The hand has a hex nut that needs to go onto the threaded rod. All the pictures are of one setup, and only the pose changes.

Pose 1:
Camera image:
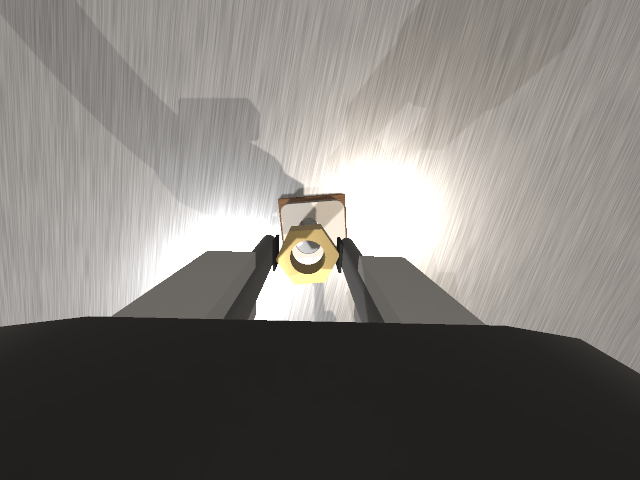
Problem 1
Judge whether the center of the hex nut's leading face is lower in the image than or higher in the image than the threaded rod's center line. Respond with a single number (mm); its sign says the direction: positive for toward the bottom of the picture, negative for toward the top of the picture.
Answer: 0.0

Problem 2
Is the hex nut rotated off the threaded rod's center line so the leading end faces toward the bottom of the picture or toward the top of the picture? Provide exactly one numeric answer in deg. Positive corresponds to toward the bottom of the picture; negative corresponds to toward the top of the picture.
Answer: 0.0

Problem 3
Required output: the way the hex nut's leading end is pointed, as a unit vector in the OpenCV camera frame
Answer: [-0.04, -0.23, 0.97]

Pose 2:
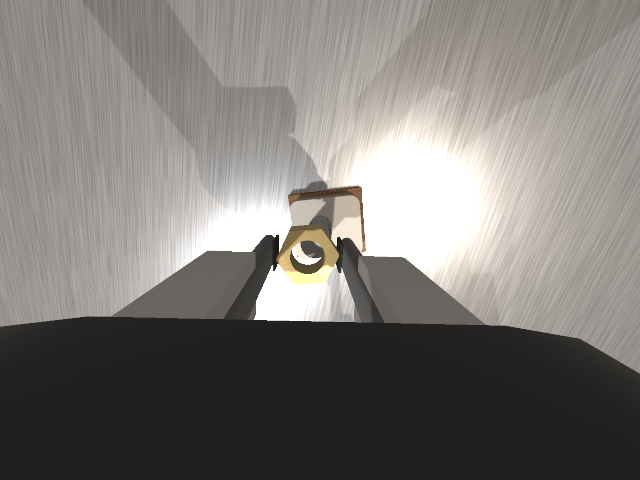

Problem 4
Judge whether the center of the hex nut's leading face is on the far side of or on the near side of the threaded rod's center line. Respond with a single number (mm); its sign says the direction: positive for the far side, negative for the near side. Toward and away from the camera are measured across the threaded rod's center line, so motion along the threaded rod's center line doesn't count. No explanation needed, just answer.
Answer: +4.1

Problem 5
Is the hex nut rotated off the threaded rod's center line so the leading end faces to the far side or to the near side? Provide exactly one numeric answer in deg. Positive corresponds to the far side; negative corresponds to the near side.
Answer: +4.5

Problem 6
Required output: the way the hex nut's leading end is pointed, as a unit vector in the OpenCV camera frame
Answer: [-0.04, -0.23, 0.97]

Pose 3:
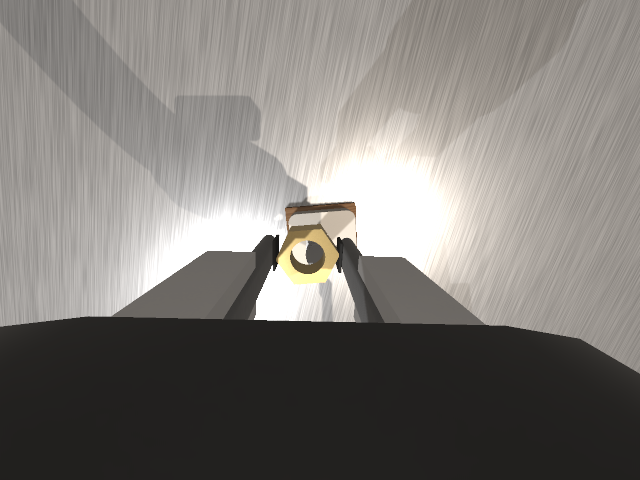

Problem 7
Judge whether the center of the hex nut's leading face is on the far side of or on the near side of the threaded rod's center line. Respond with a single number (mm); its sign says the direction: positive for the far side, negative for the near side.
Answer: -7.6

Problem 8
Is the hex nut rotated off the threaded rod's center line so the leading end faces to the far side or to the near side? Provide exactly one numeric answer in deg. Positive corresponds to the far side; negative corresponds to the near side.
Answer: 0.0

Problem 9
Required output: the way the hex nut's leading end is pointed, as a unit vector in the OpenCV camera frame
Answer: [-0.04, -0.23, 0.97]
